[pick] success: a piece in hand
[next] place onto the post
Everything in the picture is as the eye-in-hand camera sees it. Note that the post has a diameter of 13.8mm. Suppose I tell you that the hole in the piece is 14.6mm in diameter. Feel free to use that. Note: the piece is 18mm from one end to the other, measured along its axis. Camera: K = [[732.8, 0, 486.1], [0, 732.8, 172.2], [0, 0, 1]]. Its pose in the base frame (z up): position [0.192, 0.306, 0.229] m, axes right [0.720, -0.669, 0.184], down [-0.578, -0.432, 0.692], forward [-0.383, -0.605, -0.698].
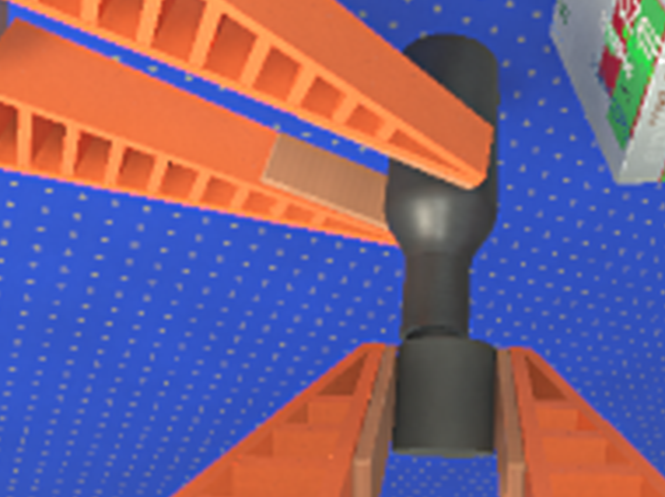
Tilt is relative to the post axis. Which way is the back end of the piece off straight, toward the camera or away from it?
Away from the camera, by 6°.
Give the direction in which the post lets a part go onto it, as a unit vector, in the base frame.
[0.30, 0.04, -0.95]
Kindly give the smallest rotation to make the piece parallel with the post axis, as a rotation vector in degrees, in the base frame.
[-4, 5, -1]
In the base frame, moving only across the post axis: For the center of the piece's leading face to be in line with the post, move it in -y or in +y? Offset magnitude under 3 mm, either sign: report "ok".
-y
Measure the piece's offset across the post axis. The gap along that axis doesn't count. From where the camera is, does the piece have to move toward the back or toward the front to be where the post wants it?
back
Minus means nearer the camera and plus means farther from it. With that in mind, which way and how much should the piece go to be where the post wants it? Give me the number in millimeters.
+13.3 mm
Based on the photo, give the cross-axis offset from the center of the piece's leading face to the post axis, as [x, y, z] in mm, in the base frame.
[-10.8, -7.3, -3.6]
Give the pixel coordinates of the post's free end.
(434, 339)
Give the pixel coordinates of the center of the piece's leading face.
(447, 347)
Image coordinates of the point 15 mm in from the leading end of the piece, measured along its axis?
(443, 436)
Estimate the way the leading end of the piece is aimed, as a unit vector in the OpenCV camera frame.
[0.02, -0.90, 0.43]
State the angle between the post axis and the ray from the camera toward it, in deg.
71°
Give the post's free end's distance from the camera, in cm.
14.8 cm
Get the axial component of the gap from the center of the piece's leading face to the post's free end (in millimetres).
5.9 mm
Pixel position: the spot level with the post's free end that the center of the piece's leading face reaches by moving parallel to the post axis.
(449, 315)
